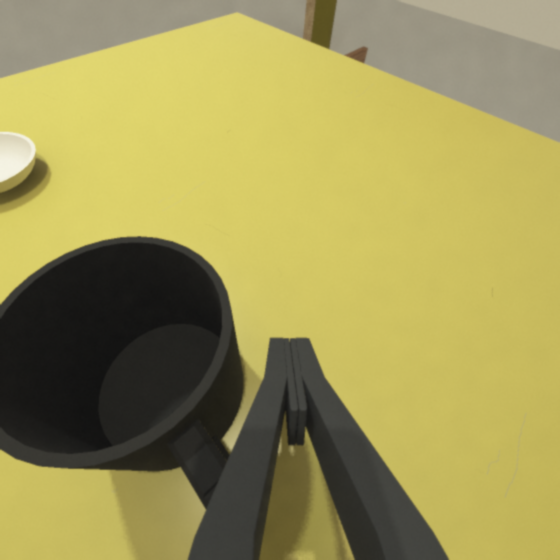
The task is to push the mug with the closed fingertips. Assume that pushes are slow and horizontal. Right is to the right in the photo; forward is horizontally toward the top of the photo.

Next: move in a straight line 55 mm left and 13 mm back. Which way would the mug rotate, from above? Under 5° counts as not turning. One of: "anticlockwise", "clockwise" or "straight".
clockwise

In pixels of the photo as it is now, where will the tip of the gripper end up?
(142, 383)

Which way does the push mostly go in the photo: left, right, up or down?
left
